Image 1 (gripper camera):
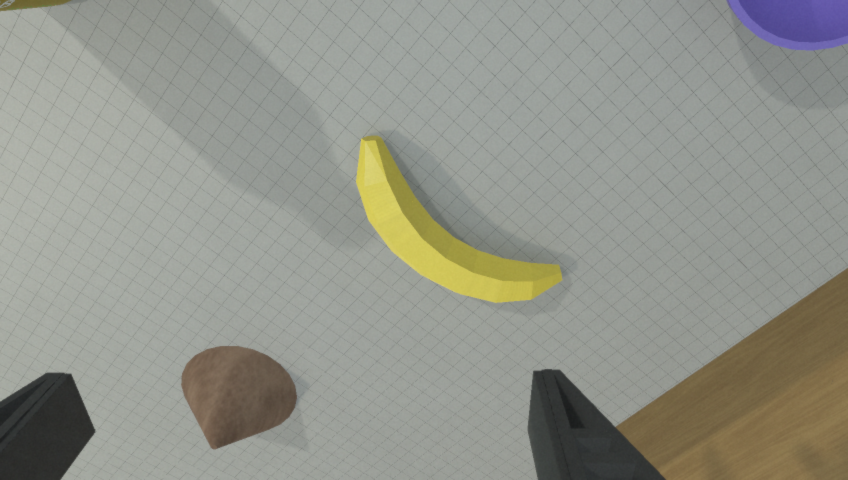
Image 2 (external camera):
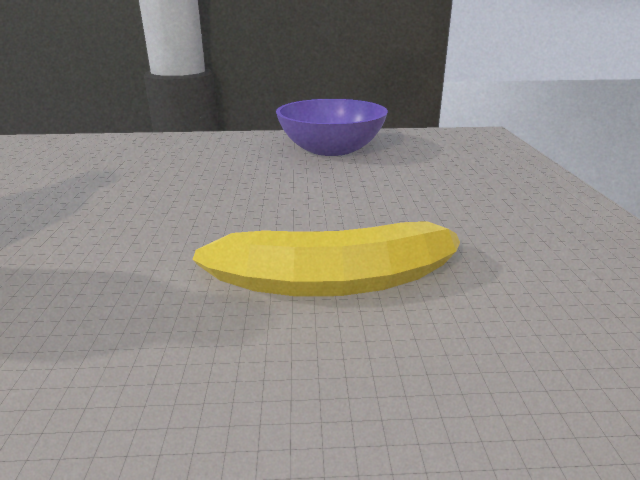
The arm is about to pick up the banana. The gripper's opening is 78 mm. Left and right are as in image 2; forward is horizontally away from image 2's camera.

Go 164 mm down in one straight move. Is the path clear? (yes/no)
yes
